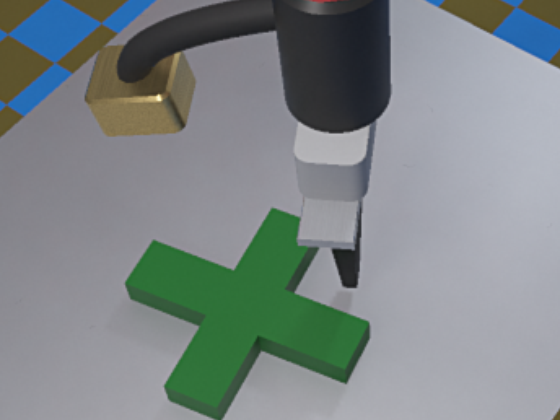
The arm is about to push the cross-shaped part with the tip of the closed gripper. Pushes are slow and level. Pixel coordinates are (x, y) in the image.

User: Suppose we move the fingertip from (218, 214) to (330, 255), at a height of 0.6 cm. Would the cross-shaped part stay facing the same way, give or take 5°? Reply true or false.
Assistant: false

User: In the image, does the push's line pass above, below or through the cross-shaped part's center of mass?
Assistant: Above it

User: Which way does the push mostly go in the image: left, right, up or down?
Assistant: right
